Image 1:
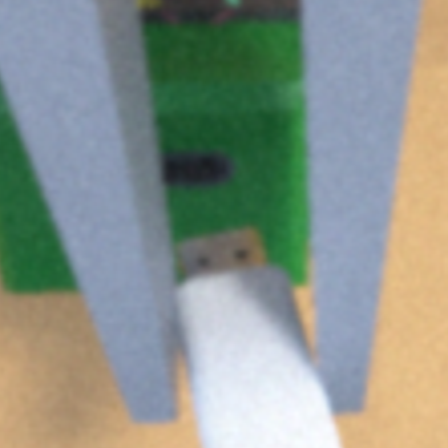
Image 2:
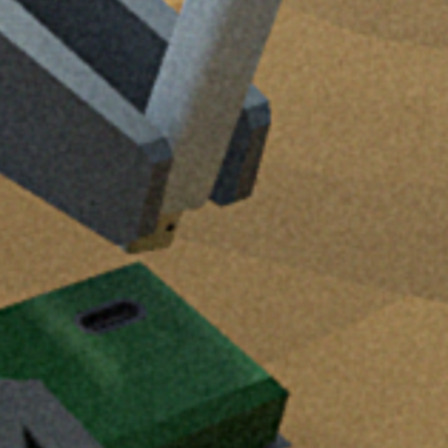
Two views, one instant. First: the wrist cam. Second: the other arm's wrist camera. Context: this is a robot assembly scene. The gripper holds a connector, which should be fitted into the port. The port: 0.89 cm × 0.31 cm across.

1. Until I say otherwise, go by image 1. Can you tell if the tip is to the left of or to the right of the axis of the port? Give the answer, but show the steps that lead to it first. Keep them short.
Tip at (216, 241), port at (182, 169)
Gap along the axis ≈ 9.7 mm
Pushed straight in, it lands at (216, 168)
Its miss has a component of 33.9 px to the right
Scale that way ≈ 9.96 px/mm
Offset = 33.9 / 9.96 = 3.4 mm
So: right
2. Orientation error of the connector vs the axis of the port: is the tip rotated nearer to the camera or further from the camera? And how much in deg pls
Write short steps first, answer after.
If it were straight, the connector would be seen about 48° from end-on
It's seen about 47° from end-on
Its rear end leans 48 - 47 = 1° nearer to the camera, so its tip points further from the camera
So: further, 1 degree
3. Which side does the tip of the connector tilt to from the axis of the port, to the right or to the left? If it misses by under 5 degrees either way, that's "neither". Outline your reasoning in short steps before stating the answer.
Tip at (216, 241)
20 mm back along its center line: (258, 401)
If it were straight, that would be at (217, 408)
The difference has a component of 40.3 px to the right
At about 10.93 px/mm, that's 40.3 / 10.93 = 3.7 mm
Its rear end leans asin(3.7 / 20) = 11° that way, so its tip points to the left
So: left
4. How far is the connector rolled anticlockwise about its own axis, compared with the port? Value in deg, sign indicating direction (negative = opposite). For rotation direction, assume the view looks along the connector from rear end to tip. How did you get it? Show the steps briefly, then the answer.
Across its tip, its midline runs from (175, 249) to (257, 233)
Matched to the port, that would run from (175, 248) to (257, 234)
So it's rolled about 2° anticlockwise
So: +2
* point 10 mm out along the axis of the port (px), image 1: (181, 245)
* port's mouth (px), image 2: (110, 316)
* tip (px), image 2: (144, 246)
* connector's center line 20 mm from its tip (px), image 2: (196, 104)
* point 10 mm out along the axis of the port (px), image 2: (124, 252)
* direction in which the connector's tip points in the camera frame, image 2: [-0.30, 0.84, 0.46]
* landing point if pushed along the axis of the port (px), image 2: (130, 308)
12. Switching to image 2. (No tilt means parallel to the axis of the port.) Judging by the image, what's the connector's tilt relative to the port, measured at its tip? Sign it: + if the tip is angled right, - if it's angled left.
-6°
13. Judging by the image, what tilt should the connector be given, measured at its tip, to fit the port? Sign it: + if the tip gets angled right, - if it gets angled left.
6°
